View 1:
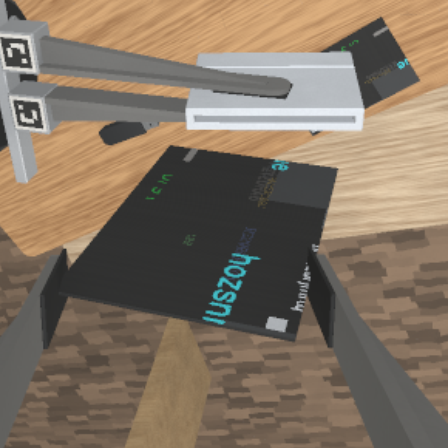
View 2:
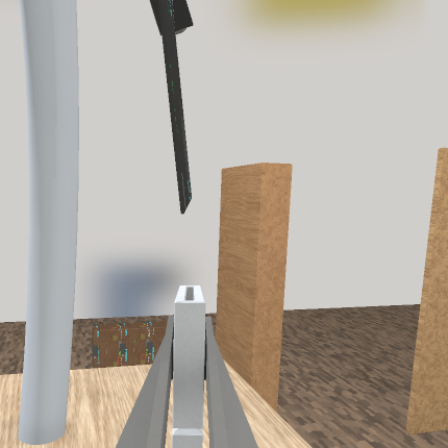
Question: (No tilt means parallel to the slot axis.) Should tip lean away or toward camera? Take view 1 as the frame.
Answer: toward

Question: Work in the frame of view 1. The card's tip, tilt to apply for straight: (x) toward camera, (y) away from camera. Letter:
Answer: x

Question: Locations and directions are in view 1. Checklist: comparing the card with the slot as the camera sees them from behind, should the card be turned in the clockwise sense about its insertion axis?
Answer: No

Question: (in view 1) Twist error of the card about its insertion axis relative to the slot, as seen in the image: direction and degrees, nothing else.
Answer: clockwise 3°

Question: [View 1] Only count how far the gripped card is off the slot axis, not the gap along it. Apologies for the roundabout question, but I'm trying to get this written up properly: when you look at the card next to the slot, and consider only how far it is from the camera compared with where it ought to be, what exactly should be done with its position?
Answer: Move it farther from the camera

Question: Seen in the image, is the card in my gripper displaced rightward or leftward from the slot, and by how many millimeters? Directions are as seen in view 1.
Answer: Leftward, 6.8 mm

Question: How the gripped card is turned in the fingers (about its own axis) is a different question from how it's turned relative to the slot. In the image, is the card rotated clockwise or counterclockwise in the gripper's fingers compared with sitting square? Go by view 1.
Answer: clockwise

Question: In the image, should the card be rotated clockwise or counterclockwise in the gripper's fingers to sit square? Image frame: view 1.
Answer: counterclockwise

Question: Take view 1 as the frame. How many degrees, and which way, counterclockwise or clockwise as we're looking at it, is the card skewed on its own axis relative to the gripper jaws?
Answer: 2 degrees clockwise

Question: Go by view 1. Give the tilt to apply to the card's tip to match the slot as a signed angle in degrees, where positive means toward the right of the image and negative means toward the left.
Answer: -10°

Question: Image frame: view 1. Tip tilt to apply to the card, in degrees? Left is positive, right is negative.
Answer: +10°

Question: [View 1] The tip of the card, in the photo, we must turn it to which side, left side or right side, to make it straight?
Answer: left
